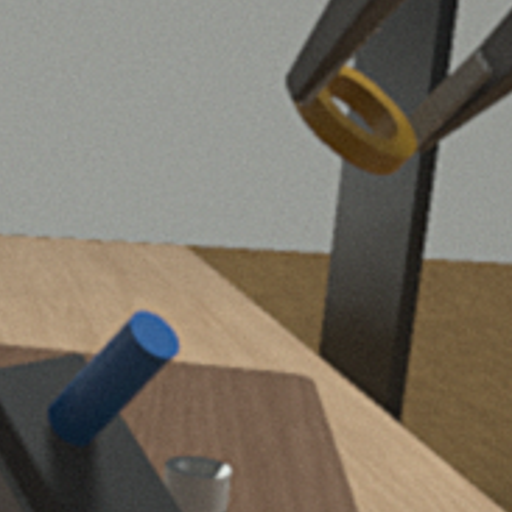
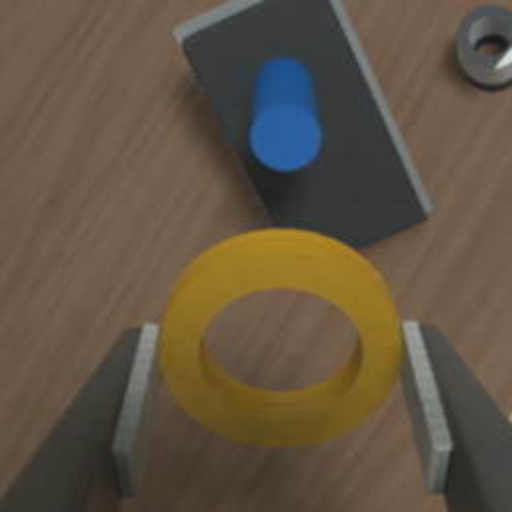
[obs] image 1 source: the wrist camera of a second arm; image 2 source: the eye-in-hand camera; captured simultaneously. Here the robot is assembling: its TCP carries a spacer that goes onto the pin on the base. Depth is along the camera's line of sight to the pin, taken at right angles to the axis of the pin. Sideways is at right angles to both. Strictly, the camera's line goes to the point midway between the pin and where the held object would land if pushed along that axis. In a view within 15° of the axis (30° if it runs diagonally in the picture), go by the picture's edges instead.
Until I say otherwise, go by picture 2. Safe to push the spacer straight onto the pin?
Yes. It's lined up and straight, so guide it straight on.
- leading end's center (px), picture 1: [344, 125]
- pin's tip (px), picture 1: [155, 334]
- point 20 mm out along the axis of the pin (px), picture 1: [199, 287]
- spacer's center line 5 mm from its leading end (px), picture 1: [358, 110]
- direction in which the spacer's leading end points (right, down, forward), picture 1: [-0.52, 0.62, 0.60]
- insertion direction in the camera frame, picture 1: [-0.52, 0.62, 0.60]
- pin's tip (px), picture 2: [285, 138]
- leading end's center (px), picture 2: [280, 331]
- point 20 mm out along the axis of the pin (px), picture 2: [286, 171]
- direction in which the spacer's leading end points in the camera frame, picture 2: [-0.02, -0.25, 0.97]
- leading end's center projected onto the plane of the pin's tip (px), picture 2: [278, 136]
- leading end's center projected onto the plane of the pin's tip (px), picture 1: [149, 331]
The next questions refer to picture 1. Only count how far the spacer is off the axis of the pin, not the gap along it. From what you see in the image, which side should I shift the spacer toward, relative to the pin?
The right
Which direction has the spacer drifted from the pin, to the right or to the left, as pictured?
It has drifted to the left.
